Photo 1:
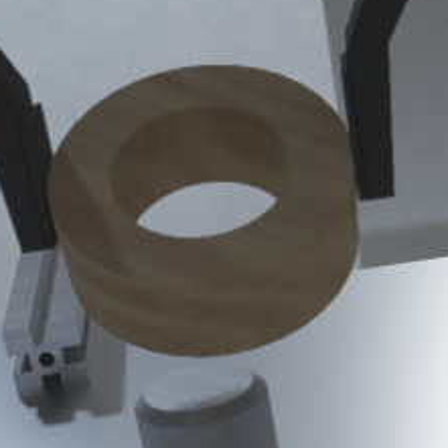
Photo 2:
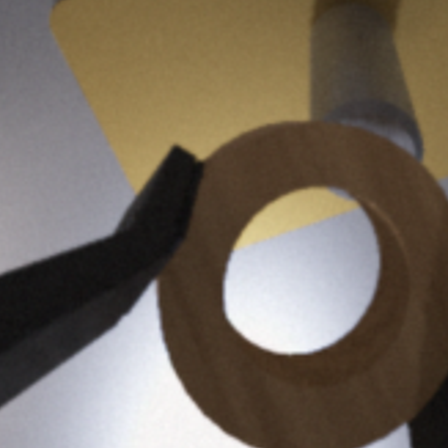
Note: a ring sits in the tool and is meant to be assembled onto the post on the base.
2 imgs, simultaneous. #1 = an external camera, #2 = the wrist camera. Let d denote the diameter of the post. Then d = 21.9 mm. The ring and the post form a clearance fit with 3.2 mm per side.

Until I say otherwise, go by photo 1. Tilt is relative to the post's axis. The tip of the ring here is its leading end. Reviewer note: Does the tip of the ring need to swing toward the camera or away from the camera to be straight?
The tip needs to swing 28° toward the camera.

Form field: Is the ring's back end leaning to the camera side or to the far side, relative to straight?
The back end leans 28° to the camera side.

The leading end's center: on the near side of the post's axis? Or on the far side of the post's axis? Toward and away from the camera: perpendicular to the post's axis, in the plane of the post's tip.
Far side

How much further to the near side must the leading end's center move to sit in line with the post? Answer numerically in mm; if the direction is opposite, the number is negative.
14.9

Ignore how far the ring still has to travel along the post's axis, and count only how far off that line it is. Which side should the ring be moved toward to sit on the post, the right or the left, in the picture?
left

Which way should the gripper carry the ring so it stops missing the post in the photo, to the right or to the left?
It should carry it to the left.

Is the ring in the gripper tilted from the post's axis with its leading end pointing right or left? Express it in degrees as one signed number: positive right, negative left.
-1

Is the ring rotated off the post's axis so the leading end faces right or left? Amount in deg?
Left, 1 deg
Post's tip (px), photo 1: (198, 386)
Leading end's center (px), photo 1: (212, 244)
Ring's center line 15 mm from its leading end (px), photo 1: (201, 178)
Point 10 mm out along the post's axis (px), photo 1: (186, 328)
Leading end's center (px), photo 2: (298, 263)
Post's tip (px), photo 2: (367, 157)
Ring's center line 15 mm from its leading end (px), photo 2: (317, 282)
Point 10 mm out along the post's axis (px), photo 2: (371, 185)
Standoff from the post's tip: 17.8 mm
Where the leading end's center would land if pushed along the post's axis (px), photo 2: (299, 205)
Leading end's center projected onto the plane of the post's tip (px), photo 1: (230, 344)

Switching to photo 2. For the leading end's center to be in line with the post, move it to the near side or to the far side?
Near side
